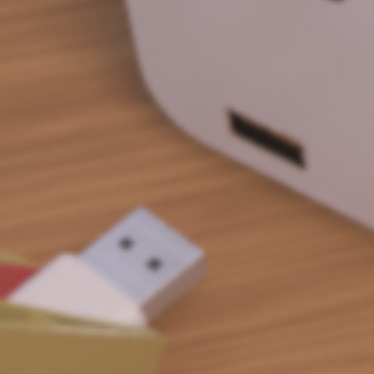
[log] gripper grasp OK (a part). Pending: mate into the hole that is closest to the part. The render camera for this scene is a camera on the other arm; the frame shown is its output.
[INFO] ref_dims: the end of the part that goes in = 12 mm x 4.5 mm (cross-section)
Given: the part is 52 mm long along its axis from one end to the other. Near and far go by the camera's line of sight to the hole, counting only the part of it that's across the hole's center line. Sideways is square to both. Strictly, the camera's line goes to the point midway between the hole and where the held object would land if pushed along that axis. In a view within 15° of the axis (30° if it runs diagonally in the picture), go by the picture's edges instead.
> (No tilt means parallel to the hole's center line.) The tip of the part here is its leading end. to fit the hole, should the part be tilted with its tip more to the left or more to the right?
left

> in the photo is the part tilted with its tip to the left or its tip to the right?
right

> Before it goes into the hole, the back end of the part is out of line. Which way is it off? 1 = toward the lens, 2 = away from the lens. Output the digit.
2

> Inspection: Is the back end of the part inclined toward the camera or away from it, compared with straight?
The back end is inclined 4° away from the camera.
